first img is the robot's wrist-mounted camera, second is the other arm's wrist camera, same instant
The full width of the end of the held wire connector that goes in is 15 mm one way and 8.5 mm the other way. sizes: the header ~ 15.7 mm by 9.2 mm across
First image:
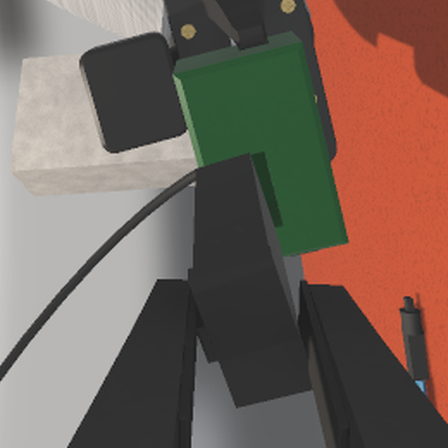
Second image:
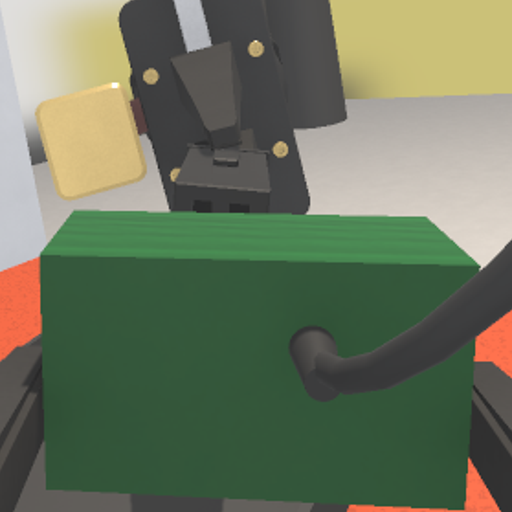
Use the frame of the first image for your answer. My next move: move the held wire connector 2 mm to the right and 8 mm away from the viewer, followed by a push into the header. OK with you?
No. Tilt the held wire connector's back end 3° toward the viewer, pivoting on its tip. Twist it 4° clockwise, as seen from its back end. Then make that move, and guide it straight in.
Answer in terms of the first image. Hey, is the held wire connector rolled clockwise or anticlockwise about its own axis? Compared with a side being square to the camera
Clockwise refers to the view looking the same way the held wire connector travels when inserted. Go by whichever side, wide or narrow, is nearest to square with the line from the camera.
Anticlockwise
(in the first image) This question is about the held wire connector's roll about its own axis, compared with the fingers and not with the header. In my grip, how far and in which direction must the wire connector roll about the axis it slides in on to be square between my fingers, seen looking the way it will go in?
18° clockwise
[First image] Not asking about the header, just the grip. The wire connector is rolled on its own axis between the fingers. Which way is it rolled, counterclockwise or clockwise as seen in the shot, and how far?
Counterclockwise, 18°
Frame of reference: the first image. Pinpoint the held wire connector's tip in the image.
x=237, y=203
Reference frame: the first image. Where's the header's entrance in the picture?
x=250, y=194
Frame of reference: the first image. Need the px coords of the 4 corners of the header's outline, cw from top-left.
x=217, y=162, x=264, y=151, x=283, y=225, x=237, y=235
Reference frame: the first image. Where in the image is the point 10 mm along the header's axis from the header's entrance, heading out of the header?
x=254, y=217
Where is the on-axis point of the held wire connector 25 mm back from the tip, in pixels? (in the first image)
x=250, y=308
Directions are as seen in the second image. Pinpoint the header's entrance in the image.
x=291, y=279
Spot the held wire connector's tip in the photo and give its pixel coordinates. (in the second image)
x=220, y=212
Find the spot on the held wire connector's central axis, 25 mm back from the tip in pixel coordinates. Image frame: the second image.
x=225, y=174
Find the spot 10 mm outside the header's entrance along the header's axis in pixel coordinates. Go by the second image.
x=282, y=250
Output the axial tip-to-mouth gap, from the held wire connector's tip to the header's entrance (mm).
21 mm
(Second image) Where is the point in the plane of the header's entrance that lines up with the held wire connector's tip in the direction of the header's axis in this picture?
x=221, y=265
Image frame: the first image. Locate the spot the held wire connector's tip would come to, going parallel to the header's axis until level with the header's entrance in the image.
x=231, y=155
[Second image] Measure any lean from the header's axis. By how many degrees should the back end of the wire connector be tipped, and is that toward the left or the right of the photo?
3°, toward the left.
